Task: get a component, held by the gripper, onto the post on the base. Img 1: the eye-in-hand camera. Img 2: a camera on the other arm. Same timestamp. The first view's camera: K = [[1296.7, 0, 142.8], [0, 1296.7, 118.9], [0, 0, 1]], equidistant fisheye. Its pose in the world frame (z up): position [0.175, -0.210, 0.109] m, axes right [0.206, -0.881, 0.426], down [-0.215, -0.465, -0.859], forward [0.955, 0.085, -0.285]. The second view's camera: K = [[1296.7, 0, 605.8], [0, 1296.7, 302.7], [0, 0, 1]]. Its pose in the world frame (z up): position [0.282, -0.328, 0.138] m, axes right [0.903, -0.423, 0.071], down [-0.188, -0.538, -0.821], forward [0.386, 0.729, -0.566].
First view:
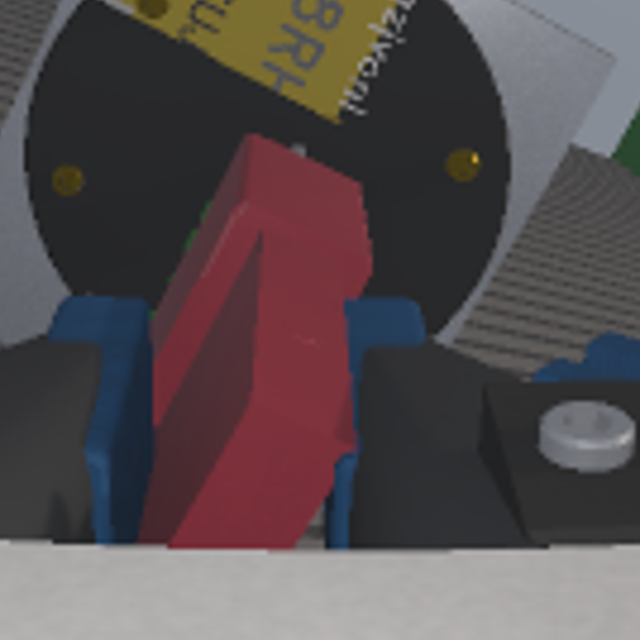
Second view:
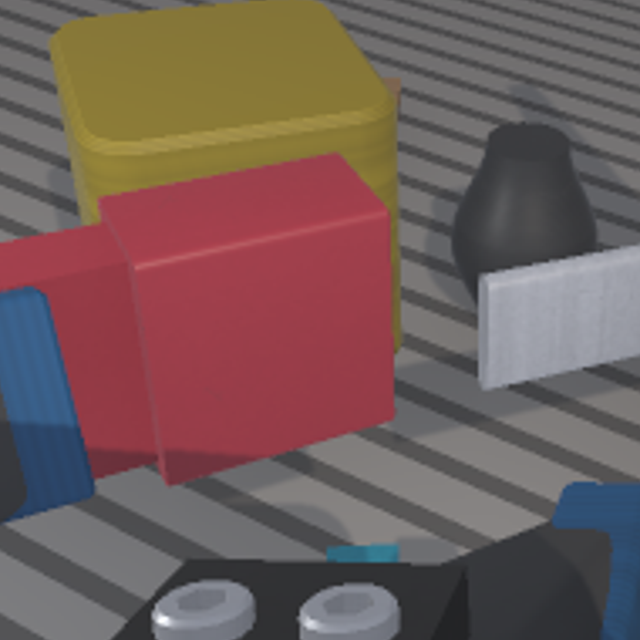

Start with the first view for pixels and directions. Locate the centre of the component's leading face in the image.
(253, 258)
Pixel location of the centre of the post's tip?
(239, 285)
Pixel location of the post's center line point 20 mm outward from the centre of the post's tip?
(214, 346)
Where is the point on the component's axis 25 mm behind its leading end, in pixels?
(245, 351)
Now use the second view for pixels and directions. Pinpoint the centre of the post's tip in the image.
(483, 334)
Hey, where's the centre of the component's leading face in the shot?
(367, 288)
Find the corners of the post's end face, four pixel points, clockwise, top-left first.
(479, 270), (489, 285), (486, 394), (477, 378)
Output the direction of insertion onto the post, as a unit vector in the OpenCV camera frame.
[0.90, -0.19, 0.39]
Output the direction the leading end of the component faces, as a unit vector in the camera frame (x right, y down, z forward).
[0.85, -0.23, 0.46]
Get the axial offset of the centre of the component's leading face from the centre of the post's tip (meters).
0.0130 m
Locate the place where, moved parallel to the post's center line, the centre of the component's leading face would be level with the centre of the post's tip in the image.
(482, 266)
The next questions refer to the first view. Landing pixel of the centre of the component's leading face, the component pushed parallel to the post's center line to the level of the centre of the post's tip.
(266, 224)
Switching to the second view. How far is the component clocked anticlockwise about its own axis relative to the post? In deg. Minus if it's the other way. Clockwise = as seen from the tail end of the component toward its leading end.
+1
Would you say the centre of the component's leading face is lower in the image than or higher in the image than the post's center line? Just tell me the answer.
Higher
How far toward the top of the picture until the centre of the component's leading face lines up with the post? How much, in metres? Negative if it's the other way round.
-0.0074
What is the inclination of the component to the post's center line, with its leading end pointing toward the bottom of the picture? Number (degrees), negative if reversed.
-3
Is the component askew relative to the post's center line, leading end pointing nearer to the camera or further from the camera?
Further
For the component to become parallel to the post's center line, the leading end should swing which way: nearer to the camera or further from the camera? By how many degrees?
Nearer, 5°
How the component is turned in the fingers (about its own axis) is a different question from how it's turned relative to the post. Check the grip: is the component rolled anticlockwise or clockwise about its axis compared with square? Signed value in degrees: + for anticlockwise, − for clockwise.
-26
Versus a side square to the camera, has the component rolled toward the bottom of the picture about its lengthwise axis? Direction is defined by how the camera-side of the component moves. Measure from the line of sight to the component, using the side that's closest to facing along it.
Yes
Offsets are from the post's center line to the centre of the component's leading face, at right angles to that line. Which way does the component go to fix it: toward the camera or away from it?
Away from the camera, 4.6 mm.
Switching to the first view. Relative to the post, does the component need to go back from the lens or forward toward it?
Back from the lens, 8.7 mm.
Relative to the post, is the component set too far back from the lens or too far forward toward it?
Too far forward toward the lens, 8.7 mm.
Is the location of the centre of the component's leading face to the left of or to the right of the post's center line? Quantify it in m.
Right, 0.0003 m
